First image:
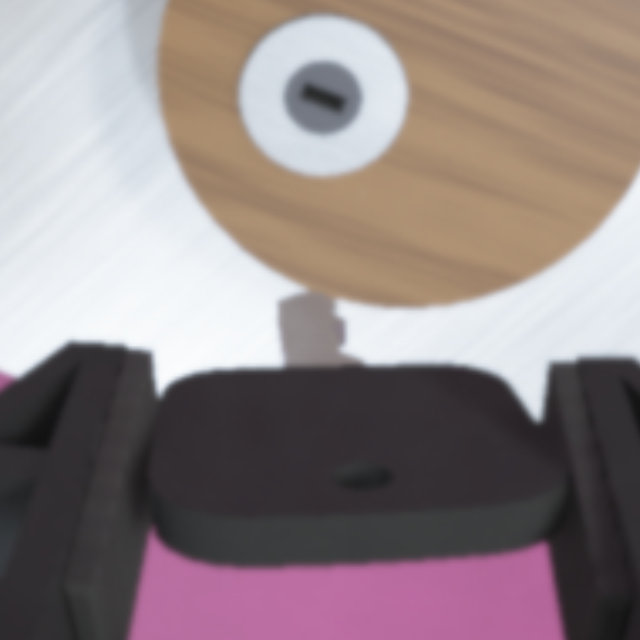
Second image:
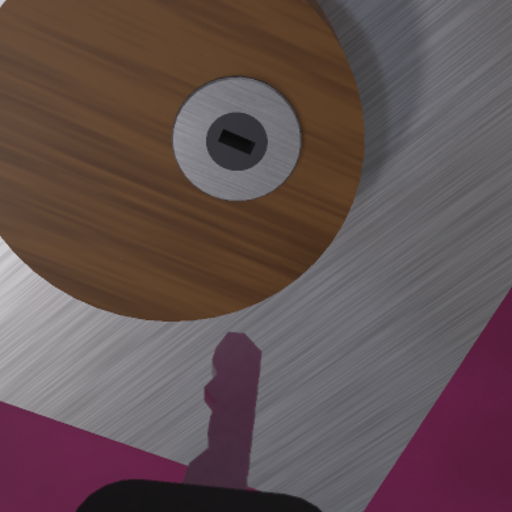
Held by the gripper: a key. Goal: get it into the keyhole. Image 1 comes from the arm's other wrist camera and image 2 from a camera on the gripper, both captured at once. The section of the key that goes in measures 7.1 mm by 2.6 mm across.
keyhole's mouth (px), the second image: (236, 142)
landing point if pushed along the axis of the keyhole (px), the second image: (245, 151)
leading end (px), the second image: (236, 339)
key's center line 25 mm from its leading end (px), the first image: (332, 390)

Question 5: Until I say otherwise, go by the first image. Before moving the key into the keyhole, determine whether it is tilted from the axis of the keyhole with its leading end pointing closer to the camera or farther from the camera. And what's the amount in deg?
12° farther

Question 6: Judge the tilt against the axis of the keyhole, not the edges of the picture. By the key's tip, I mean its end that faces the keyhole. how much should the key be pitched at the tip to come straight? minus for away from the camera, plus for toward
+12°
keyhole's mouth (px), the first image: (323, 98)
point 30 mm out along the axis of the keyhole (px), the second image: (232, 196)
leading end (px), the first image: (309, 303)

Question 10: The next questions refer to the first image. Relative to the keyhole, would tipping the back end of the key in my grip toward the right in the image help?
No

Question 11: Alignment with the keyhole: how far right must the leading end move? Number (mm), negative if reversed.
+1.8

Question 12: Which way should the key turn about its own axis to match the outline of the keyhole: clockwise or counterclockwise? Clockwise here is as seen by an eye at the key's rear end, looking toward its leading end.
clockwise

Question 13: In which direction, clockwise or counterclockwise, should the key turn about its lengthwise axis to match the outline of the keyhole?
clockwise

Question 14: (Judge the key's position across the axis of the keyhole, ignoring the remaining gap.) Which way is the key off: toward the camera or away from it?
Toward the camera, 2.1 mm.

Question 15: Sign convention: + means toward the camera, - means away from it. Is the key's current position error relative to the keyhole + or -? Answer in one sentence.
The error is +.
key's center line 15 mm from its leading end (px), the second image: (222, 431)
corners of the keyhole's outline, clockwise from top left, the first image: (305, 81), (348, 98), (341, 114), (298, 98)
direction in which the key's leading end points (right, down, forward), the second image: [0.08, -0.59, 0.80]
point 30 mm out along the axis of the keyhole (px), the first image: (324, 166)
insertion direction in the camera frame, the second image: [0.00, -0.41, 0.91]
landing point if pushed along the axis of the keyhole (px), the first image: (311, 85)
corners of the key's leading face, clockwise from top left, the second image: (228, 331), (244, 333), (243, 347), (227, 345)

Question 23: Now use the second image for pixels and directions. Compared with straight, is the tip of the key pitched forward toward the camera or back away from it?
The tip is pitched forward toward the camera.

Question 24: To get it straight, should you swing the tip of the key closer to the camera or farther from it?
farther
